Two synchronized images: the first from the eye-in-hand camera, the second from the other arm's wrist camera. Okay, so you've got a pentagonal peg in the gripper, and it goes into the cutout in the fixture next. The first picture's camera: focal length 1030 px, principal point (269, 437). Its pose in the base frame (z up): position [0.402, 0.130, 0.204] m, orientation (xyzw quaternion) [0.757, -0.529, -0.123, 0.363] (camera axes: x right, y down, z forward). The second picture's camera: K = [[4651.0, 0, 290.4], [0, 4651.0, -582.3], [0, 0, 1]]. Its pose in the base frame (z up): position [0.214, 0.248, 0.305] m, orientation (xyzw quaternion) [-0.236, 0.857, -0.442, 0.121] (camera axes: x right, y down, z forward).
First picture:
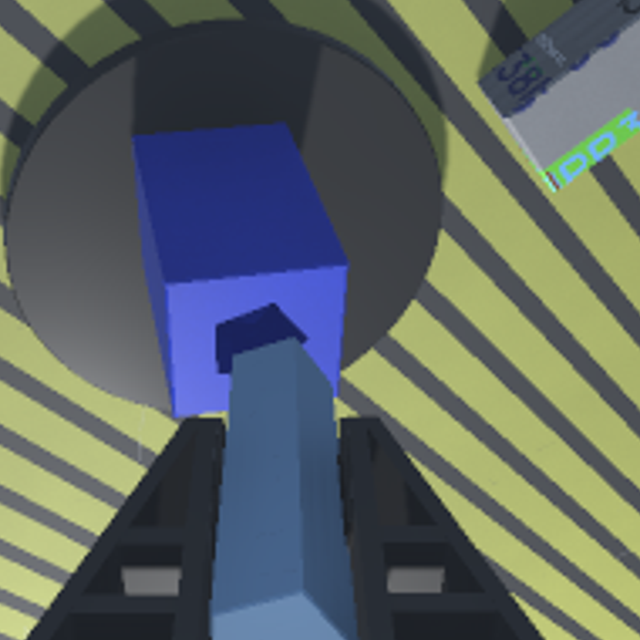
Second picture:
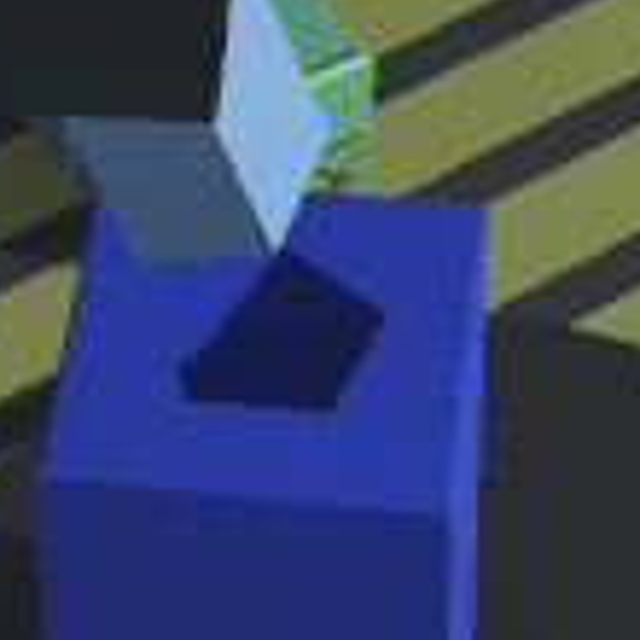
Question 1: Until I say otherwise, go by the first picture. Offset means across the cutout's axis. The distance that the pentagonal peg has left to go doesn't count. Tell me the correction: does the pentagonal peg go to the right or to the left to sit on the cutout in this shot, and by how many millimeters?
To the left, 1.1 millimeters
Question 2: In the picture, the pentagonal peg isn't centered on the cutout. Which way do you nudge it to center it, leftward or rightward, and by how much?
Leftward, 1.1 mm
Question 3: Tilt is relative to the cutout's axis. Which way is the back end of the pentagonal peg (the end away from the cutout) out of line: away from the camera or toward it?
Toward it
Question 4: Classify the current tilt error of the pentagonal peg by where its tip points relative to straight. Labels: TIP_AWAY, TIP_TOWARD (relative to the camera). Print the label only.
TIP_AWAY
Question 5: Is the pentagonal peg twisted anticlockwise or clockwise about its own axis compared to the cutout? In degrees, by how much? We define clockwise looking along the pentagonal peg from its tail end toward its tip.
0.0°
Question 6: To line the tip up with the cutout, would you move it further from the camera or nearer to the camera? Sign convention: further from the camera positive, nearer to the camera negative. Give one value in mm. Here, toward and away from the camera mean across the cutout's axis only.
3.1
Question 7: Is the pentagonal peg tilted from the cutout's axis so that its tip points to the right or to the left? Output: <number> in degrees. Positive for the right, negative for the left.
8.0
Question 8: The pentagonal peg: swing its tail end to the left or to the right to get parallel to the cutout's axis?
right
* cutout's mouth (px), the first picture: (257, 344)
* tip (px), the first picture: (277, 383)
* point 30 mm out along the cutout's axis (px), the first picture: (301, 485)
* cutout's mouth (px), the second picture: (269, 332)
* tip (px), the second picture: (217, 177)
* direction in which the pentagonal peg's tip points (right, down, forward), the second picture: [0.26, 0.67, 0.69]
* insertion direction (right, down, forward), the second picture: [0.00, 0.81, 0.58]
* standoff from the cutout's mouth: 13.1 mm
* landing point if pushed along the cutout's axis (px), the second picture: (219, 324)
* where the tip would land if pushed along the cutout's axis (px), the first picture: (259, 326)
